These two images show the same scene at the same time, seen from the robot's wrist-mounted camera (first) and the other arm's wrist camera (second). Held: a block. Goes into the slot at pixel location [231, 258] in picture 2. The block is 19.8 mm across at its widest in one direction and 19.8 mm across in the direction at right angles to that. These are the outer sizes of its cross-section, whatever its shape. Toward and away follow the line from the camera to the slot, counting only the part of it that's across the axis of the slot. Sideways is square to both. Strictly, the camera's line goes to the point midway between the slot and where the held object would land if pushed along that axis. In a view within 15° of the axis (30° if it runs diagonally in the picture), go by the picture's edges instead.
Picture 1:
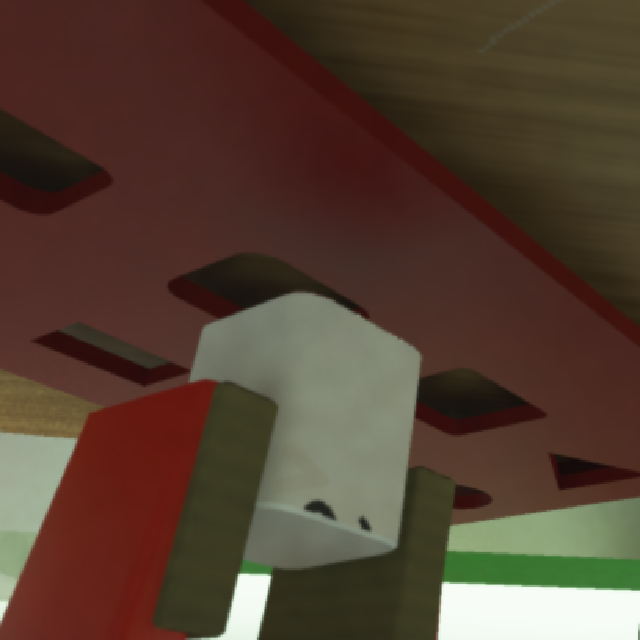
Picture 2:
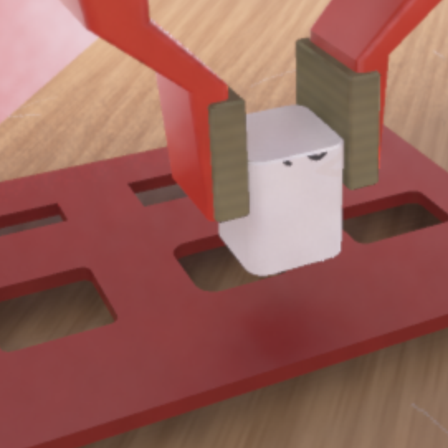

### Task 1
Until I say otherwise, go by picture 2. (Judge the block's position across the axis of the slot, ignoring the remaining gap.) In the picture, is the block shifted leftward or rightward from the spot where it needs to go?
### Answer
It's shifted rightward.

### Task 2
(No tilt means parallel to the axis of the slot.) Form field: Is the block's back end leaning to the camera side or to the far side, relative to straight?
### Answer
The back end leans 2° to the camera side.

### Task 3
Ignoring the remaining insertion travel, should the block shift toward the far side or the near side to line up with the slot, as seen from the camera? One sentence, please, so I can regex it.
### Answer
It should shift toward the far side.

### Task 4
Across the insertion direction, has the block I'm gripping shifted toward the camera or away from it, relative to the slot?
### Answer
It has shifted toward the camera.

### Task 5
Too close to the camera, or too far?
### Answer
Too close.
